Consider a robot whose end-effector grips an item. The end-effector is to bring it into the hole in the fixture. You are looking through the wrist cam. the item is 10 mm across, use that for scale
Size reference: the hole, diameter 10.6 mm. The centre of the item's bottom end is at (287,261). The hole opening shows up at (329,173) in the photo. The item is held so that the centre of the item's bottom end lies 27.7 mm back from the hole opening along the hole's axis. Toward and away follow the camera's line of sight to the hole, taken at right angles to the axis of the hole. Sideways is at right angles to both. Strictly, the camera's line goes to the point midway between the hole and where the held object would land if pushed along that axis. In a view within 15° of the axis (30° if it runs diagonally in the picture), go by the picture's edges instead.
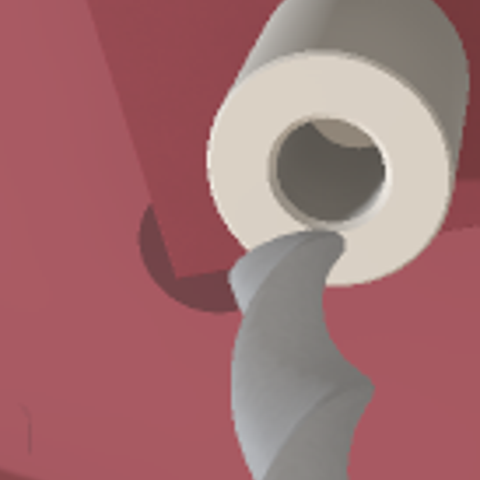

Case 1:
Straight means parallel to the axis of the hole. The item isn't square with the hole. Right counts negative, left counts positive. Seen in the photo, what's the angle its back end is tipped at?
-10°
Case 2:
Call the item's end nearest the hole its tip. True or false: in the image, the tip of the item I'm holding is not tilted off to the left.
False
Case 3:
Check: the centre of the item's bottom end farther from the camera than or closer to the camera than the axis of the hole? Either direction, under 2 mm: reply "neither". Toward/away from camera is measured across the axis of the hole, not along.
closer
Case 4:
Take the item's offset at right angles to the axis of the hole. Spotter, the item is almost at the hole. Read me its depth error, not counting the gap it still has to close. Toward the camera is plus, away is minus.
+3 mm
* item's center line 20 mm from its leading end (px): (301,376)
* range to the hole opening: 16.3 cm
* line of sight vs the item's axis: 24 degrees
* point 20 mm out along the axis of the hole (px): (301,258)
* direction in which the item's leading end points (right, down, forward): [-0.15, -0.52, 0.84]
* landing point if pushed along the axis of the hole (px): (330,142)
